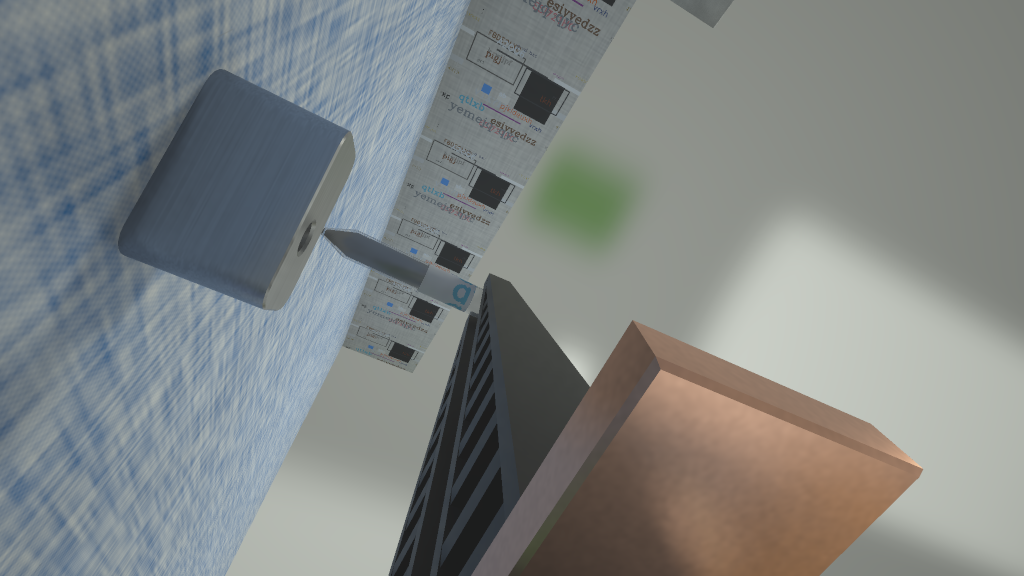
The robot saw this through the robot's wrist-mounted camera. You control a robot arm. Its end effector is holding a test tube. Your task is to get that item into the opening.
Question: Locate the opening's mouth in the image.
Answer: [306, 238]

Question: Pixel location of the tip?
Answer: [322, 231]

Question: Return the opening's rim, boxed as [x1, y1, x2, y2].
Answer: [298, 222, 314, 253]

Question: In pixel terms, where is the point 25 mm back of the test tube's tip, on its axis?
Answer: [399, 266]

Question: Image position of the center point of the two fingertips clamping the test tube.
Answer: [487, 301]

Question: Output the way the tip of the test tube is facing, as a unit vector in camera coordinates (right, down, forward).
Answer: [-0.88, -0.42, -0.23]

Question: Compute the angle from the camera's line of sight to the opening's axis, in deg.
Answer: 79

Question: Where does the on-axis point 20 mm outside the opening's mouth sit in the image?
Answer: [372, 266]

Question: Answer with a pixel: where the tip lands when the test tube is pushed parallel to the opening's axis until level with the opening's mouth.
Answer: [315, 228]

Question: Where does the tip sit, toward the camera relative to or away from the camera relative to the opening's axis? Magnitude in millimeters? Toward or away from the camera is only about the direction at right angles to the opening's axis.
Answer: 5.6 mm away

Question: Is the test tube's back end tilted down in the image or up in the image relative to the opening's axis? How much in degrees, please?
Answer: 1 deg down

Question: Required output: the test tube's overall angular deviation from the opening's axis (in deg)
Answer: 2
